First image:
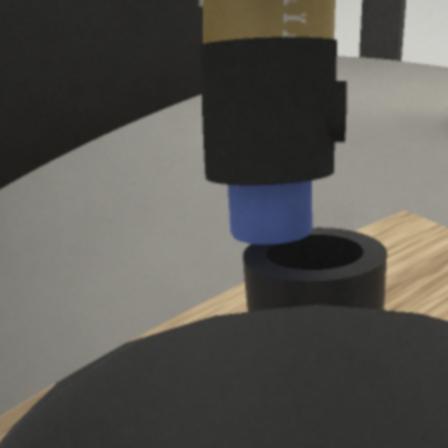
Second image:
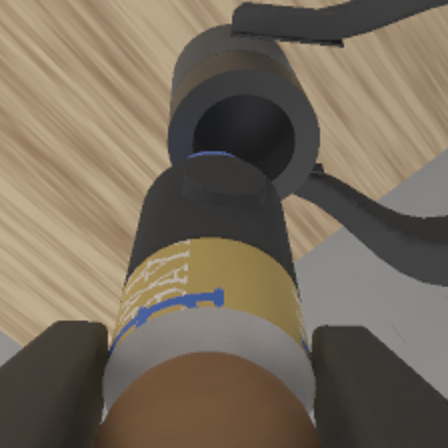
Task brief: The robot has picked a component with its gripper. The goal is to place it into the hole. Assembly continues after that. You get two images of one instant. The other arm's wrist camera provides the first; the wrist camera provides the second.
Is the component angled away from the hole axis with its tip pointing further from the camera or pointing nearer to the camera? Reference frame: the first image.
nearer
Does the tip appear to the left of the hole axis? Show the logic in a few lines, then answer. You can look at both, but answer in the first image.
Tip at (271, 231), hole at (314, 250)
Gap along the axis ≈ 2.4 mm
Pushed straight in, it lands at (272, 242)
Its miss has a component of 42.6 px to the left
Scale that way ≈ 4.82 px/mm
Offset = 42.6 / 4.82 = 8.8 mm
=> yes
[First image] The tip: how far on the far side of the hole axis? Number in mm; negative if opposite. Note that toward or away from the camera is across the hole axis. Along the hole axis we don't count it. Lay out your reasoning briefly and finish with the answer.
The first image: tip at (271, 231), hole at (314, 250)
The second image: tip at (212, 190), hole at (244, 143)
Let g be the gap along the axis, d the offset away from the first image's camera, and s the offset to the right in the first image
s ≈ -8.8 mm
In the first image it looks 4.3 mm out along the axis: 0.93 g + 0.37 d + 0.02 s = 4.3
In the second image it looks -7.7 mm across the axis (right is positive): -0.97 d + 0.22 s = -7.7
Solving: g = 2.4 mm, d = 5.9 mm
=> 5.9
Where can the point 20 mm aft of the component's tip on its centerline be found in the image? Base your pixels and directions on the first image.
(268, 137)
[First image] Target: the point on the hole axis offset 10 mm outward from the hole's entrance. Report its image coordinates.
(314, 203)
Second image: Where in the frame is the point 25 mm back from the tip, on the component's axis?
(211, 259)
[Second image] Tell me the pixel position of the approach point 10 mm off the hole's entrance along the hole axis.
(248, 165)
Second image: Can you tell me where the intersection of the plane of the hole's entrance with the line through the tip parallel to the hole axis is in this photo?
(212, 184)
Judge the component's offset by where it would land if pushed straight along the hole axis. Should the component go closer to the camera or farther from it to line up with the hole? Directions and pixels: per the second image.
Closer
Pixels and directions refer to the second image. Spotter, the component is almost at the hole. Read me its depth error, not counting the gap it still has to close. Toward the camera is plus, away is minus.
-7.8 mm
